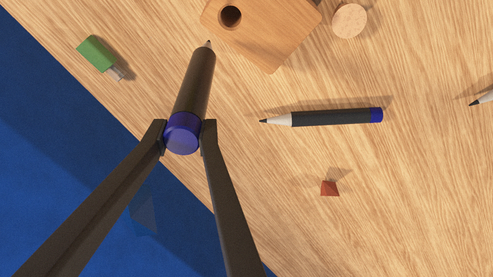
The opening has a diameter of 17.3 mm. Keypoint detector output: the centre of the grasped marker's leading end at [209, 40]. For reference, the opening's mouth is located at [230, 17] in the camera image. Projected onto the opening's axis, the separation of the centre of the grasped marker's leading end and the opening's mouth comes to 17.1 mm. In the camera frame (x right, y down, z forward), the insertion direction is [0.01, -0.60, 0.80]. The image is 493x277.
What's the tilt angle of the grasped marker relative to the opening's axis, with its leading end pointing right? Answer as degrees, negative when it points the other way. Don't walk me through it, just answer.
0
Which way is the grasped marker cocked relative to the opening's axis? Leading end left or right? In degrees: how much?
0°
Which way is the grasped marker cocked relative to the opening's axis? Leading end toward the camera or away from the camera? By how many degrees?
0°
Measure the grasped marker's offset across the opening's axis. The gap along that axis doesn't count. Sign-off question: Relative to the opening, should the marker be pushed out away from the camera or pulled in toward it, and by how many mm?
In toward the camera, 16.9 mm
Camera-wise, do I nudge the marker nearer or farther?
nearer
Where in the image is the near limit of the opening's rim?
[233, 6]
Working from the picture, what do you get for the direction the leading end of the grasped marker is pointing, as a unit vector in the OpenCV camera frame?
[0.00, -0.60, 0.80]
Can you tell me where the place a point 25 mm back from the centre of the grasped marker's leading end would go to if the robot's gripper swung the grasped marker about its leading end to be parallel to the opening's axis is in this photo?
[205, 53]
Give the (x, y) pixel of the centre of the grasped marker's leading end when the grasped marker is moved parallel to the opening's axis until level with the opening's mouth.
[211, 33]
